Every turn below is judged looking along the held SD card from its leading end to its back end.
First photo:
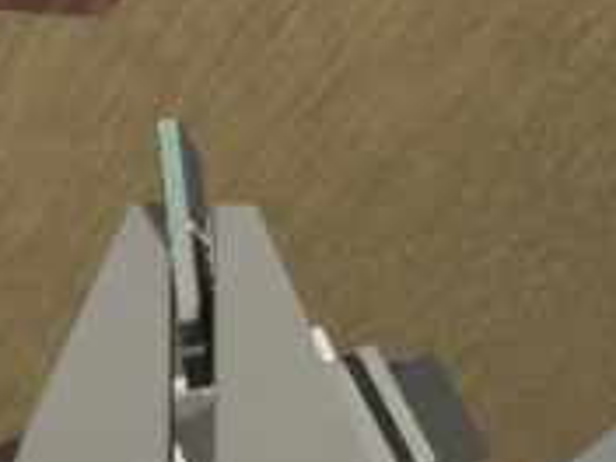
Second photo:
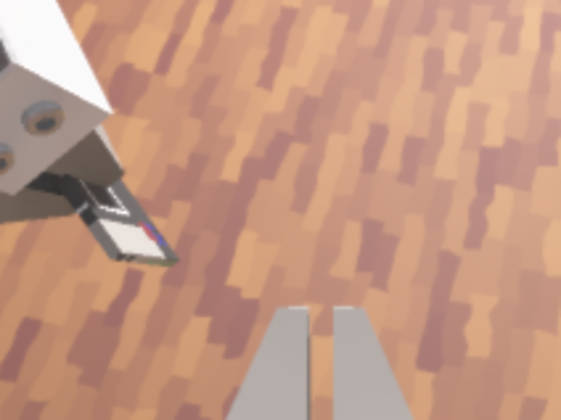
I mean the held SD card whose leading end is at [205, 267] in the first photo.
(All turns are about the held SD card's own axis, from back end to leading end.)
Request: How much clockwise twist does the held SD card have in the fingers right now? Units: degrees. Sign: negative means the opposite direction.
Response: +7

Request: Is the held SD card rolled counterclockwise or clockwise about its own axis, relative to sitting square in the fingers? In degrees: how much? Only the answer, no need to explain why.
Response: clockwise, 7°
